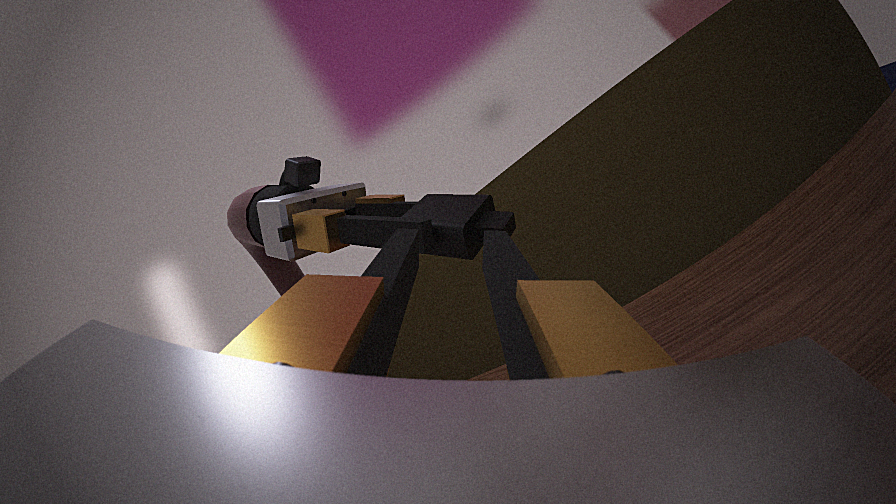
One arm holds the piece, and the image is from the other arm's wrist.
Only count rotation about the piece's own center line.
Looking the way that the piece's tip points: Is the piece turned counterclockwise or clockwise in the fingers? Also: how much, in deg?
20° clockwise
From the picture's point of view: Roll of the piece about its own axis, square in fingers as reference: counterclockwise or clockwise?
Counterclockwise
